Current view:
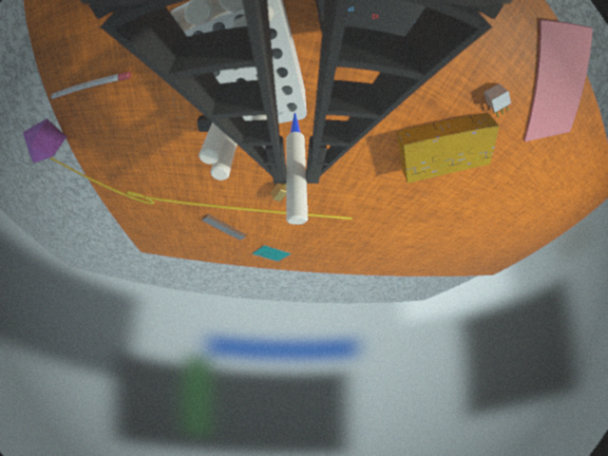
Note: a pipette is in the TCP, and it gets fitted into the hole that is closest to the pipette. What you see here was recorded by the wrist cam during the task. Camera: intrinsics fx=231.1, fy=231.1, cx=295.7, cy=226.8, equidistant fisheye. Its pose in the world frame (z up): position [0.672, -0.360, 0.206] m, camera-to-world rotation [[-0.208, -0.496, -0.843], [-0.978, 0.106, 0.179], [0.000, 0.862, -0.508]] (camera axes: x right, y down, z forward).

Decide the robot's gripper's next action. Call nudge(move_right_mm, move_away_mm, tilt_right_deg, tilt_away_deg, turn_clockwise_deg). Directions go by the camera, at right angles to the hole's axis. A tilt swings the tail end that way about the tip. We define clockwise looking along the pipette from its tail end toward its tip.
nudge(-2.7, -2.1, -1, -11, 0)
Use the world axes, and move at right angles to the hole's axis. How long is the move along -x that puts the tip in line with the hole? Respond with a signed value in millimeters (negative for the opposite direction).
-2.7
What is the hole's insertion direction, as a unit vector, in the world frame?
[0.00, 0.00, -1.00]
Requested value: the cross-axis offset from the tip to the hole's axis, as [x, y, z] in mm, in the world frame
[2.7, 2.1, 0.0]
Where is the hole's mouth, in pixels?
(291, 107)
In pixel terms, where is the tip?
(294, 113)
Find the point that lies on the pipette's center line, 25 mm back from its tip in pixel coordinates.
(295, 137)
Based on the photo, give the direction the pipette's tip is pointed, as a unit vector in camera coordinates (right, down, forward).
[-0.02, -0.94, 0.33]
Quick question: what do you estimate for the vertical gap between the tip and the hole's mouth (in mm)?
6.0
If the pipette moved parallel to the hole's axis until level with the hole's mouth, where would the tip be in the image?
(294, 109)
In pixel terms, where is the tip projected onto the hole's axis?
(291, 111)
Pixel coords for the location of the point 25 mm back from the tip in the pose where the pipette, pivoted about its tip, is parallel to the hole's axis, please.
(294, 131)
